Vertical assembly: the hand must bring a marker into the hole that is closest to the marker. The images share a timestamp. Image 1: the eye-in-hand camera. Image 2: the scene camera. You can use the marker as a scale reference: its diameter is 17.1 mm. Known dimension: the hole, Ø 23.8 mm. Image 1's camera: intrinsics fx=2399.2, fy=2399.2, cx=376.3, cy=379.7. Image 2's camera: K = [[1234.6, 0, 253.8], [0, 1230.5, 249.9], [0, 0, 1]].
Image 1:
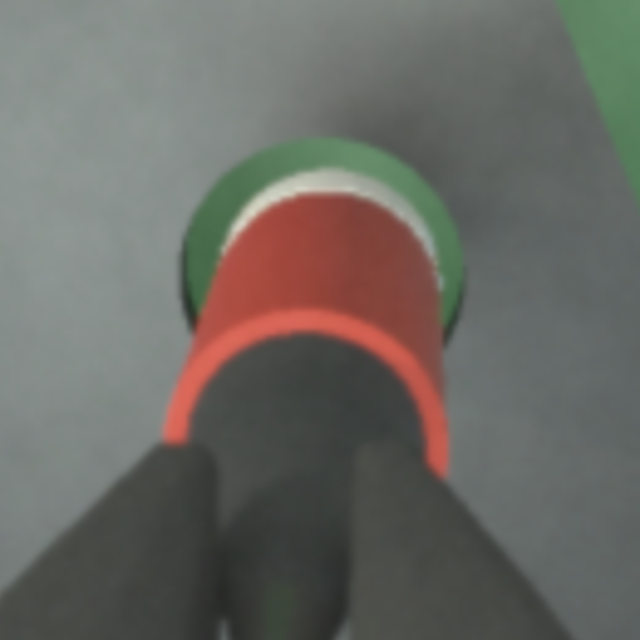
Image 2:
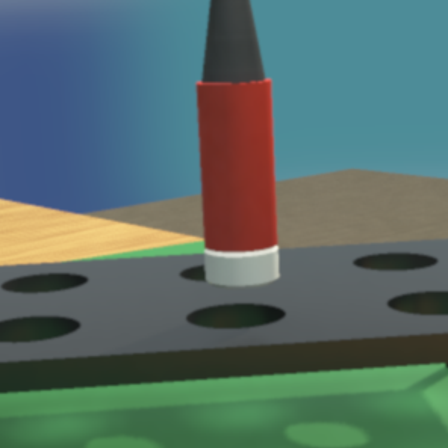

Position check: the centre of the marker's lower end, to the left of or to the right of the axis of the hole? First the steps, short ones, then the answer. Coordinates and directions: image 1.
Leading end at (330, 274), hole at (321, 279)
Gap along the axis ≈ 8.7 mm
Pushed straight in, it lands at (334, 251)
Its miss has a component of 12.7 px right
Scale that way ≈ 12.1 px/mm
Offset = 12.7 / 12.1 = 1.0 mm
Final answer: right
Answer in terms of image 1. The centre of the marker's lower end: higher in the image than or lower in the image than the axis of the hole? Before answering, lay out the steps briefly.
Leading end at (330, 274), hole at (321, 279)
Gap along the axis ≈ 8.7 mm
Pushed straight in, it lands at (334, 251)
Its miss has a component of 28.7 px toward the top of the picture
Scale that way ≈ 11.82 px/mm
Offset = 28.7 / 11.82 = 2.4 mm
Final answer: higher
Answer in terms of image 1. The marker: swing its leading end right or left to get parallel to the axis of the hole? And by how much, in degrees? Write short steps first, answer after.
Leading end at (330, 274)
50 mm back along its center line: (303, 464)
If it were straight, that would be at (303, 464)
The difference has a component of 0.0 px right
At about 16.96 px/mm, that's 0.0 / 16.96 = 0.0 mm
Its back end leans asin(0.0 / 50) = 0° that way
Final answer: 0 degrees
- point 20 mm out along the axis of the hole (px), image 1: (312, 340)
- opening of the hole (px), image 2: (235, 315)
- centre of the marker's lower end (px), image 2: (242, 281)
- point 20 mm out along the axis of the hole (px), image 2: (232, 232)
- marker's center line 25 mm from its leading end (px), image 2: (237, 175)
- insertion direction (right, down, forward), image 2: [0.04, 0.98, 0.20]
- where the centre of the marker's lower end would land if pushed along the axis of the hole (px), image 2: (244, 317)
